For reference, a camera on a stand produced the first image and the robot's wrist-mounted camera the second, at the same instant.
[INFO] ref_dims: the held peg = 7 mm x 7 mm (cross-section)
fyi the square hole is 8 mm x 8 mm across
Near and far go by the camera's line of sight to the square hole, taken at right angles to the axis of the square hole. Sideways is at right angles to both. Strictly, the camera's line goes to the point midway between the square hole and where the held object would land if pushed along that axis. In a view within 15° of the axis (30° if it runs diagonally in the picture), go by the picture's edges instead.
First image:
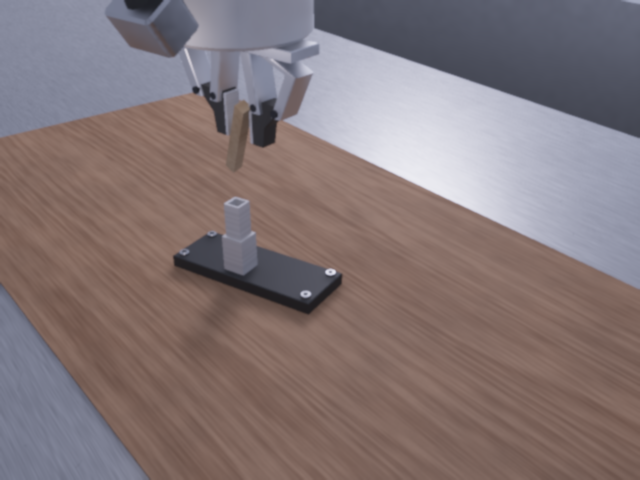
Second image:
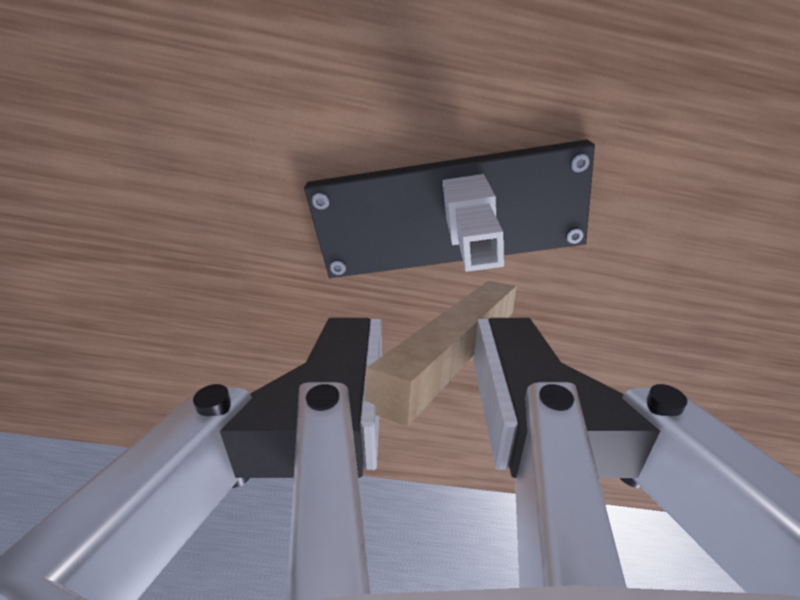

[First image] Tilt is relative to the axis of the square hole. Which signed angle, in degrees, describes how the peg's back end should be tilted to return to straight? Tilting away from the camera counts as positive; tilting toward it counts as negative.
+31.3°

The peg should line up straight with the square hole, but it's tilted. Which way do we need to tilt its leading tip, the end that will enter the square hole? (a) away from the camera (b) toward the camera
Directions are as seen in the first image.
b

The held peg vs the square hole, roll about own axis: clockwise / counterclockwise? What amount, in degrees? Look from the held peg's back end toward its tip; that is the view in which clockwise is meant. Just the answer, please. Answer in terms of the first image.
8.6 degrees clockwise

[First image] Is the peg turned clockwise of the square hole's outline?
Yes.

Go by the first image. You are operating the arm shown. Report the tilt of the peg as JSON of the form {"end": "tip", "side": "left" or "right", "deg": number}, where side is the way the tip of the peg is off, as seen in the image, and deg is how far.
{"end": "tip", "side": "left", "deg": 7.6}

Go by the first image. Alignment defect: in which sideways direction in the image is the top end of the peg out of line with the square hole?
Right
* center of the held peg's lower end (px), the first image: (233,166)
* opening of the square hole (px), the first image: (236,202)
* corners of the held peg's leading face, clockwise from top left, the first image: (225,165), (234,159), (242,166), (233,172)
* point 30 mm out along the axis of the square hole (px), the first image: (233,157)
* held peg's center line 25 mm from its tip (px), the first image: (237,141)
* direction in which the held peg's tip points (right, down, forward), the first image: [-0.19, 0.49, 0.85]
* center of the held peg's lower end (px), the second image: (500,296)
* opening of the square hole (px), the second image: (483,252)
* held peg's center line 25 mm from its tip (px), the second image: (465,327)
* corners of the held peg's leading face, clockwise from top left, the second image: (488,280), (516,285), (512,313), (484,307)
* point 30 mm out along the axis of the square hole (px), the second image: (504,309)
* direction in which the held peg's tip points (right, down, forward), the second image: [0.47, -0.26, 0.84]
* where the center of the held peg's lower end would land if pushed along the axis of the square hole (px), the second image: (484,251)
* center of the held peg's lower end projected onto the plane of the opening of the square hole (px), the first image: (236,202)

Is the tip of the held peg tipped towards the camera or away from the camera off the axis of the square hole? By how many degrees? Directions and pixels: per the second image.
25.8 degrees away
